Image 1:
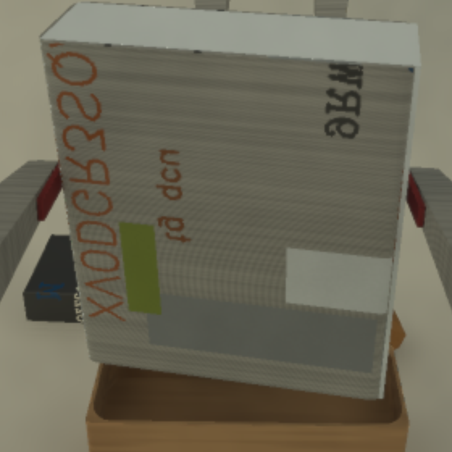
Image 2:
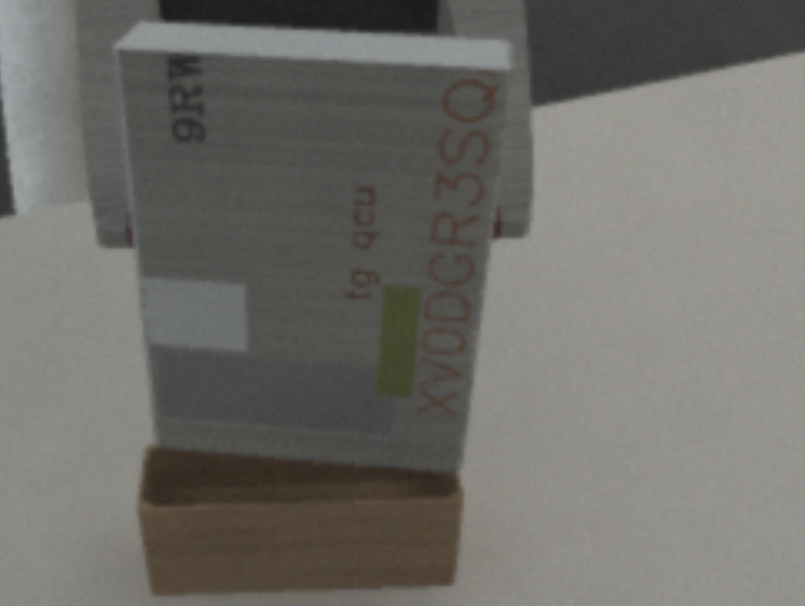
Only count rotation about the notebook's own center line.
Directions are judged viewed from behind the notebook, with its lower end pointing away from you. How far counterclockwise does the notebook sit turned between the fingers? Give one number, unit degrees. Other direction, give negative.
-9

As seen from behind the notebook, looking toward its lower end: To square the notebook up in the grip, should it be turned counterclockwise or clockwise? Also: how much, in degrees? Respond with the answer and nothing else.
Counterclockwise, 9°

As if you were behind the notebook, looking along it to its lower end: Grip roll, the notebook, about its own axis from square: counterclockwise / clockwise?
Clockwise

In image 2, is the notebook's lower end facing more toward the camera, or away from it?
Away

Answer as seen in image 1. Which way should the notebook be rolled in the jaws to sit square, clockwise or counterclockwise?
Counterclockwise
